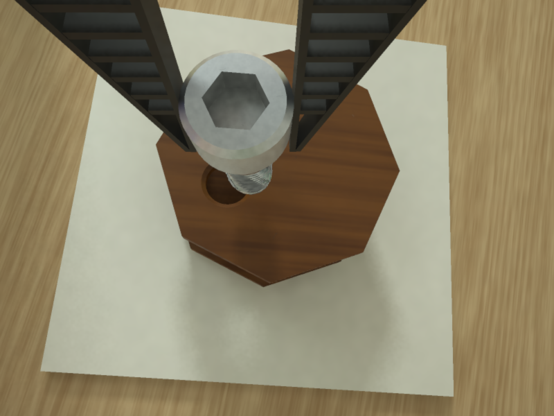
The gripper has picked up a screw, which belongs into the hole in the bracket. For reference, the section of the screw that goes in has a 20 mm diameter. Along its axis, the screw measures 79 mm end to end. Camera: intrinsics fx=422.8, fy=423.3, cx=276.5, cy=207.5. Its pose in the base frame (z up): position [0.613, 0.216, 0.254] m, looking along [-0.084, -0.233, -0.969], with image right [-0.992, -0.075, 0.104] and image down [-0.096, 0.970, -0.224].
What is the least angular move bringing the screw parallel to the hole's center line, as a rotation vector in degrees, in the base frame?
[4, -5, 0]
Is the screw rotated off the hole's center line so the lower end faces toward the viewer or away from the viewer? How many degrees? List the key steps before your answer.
If it were straight, the screw would be seen about 18° from end-on
It's seen about 14° from end-on
Its tail end leans 18 - 14 = 4° toward the viewer, so its lower end points away from the viewer
=> away, 4°
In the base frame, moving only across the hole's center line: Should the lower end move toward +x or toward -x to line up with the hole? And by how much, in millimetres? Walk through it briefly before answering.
Move to the right ≈ -10.2 mm, along [-1.00, -0.05, 0.00]
Move away from the viewer ≈ -0.2 mm, along [0.05, -1.00, 0.00]
x: -10.2 × -1.0 + -0.2 × 0.05 = 10.2 mm
=> +x, 10.2 mm
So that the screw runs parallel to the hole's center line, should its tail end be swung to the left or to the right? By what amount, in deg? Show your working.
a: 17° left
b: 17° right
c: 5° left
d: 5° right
Lower end at (250, 173)
50 mm back along its center line: (242, 136)
If it were straight, that would be at (256, 127)
The difference has a component of 13.2 px to the left
At about 3.03 px/mm, that's 13.2 / 3.03 = 4.4 mm
Its tail end leans asin(4.4 / 50) = 5° that way, so its lower end points to the right
=> d
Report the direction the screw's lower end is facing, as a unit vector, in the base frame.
[-0.08, -0.07, -0.99]
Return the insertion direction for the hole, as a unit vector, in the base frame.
[0.00, 0.00, -1.00]
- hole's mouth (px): (227, 182)
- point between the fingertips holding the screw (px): (243, 140)
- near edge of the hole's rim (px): (226, 203)
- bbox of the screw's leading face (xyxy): [229, 153, 270, 193]
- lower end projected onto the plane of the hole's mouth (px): (248, 182)
